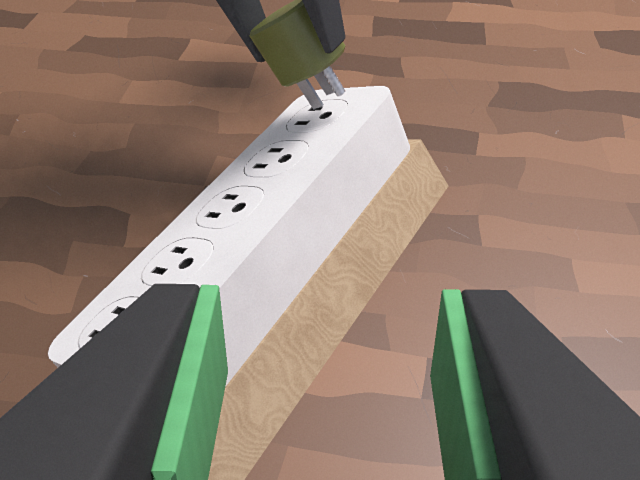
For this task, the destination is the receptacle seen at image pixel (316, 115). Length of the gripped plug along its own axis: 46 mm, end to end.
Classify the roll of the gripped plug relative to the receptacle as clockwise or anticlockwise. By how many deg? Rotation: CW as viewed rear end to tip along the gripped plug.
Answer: 3° anticlockwise
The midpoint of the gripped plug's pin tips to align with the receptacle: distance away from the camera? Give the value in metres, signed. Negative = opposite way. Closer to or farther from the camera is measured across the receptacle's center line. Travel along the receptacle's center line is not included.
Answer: 0.0106
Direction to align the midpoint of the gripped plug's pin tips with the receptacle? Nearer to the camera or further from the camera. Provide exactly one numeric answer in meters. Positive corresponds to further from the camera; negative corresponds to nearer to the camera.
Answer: 0.0106
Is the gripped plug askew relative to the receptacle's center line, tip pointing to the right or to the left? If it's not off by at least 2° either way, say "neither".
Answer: Right
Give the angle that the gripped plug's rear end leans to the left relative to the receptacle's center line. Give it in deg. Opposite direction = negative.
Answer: 9
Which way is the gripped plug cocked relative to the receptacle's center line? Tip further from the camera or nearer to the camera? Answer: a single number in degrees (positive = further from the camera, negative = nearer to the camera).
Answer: -10
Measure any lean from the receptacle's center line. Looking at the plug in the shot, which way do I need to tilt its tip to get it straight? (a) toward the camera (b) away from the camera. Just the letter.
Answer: b
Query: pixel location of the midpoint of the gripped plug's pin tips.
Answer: [332, 97]
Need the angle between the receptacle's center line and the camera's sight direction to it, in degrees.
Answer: 66
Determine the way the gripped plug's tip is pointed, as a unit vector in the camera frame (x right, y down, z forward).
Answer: [0.53, 0.76, 0.38]
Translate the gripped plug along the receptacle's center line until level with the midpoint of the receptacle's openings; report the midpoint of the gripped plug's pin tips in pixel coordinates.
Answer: [340, 115]
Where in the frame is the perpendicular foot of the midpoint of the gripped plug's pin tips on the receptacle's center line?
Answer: [309, 98]
